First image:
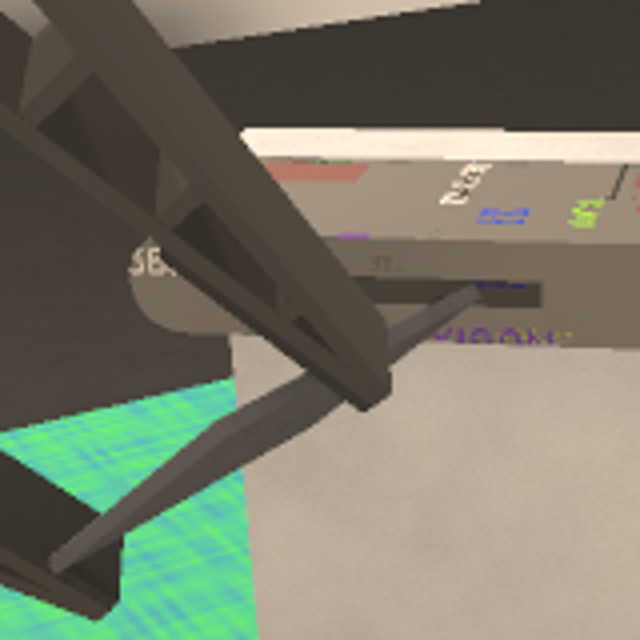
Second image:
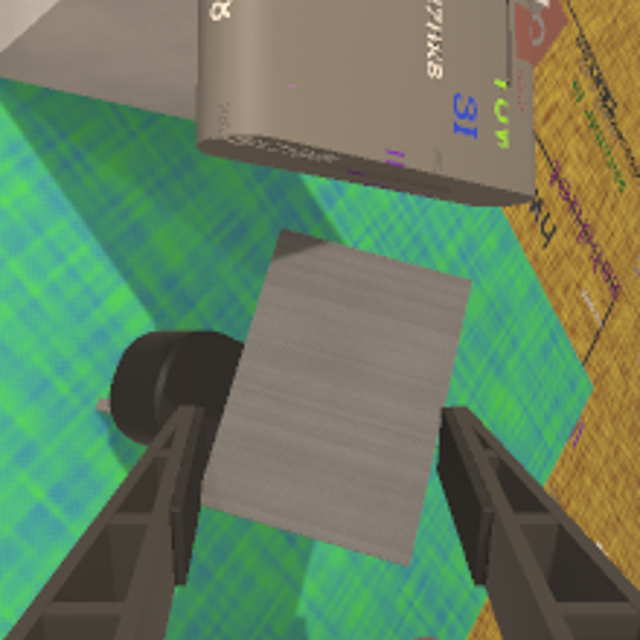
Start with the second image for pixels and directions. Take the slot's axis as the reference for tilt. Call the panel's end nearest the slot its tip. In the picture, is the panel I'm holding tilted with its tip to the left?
No
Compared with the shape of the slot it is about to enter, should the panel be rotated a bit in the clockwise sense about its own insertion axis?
Yes
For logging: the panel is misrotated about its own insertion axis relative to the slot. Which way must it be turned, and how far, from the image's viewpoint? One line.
clockwise 39 degrees
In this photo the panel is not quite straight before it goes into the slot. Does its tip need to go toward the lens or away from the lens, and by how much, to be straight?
Toward the lens, 16°
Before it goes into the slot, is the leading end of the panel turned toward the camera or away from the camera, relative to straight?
away
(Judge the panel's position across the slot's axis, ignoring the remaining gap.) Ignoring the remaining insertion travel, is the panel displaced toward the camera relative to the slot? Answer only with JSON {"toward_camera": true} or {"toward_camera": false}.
{"toward_camera": false}
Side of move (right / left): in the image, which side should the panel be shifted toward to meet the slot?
Right
